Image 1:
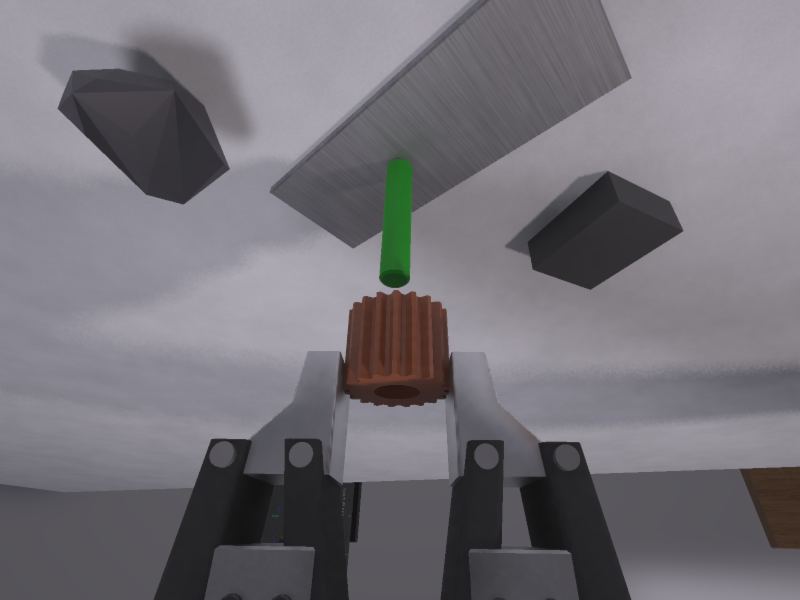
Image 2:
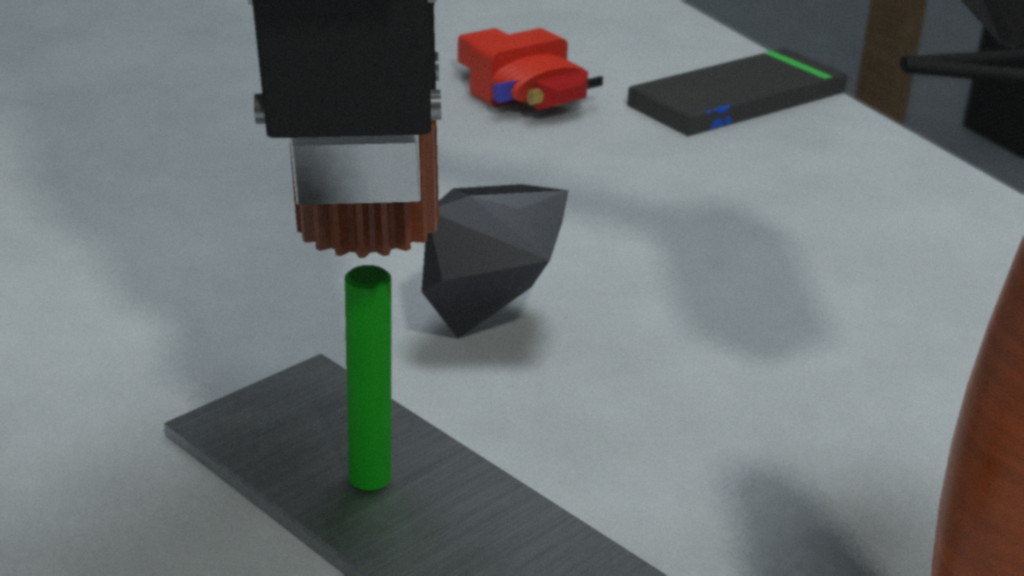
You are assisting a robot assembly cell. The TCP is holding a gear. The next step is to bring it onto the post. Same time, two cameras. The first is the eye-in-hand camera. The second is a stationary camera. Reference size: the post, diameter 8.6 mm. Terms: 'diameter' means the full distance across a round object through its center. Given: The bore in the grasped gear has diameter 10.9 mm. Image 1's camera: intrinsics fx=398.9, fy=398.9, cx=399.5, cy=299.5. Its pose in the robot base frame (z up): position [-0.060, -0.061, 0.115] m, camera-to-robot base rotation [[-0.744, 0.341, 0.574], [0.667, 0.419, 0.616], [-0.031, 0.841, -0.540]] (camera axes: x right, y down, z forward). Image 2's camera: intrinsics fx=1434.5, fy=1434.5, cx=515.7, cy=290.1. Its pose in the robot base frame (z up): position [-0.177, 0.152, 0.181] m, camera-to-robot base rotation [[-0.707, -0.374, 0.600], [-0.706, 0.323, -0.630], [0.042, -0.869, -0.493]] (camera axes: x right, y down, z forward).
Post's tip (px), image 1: (394, 280)
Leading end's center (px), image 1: (398, 315)
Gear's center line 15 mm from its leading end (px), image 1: (397, 370)
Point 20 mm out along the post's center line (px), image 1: (391, 345)
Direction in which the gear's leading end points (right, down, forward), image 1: [0.01, -0.86, 0.51]
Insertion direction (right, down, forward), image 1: [0.03, -0.84, 0.54]
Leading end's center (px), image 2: (368, 222)
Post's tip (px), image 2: (367, 274)
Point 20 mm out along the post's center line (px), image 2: (366, 175)
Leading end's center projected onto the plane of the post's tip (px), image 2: (368, 277)
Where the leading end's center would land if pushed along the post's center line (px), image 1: (399, 280)

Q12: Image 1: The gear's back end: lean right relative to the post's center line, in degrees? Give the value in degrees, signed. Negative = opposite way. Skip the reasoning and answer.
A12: 1

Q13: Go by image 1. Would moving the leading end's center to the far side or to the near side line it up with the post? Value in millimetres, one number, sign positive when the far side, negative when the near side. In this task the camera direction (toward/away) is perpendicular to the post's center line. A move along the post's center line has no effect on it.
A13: 0.2

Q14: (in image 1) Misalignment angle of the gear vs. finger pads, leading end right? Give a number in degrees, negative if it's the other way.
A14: 0

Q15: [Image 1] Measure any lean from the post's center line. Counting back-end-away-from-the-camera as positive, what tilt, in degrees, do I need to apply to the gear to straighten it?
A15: -2 degrees

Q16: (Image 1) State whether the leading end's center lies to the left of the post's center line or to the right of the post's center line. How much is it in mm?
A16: Right, 1.4 mm
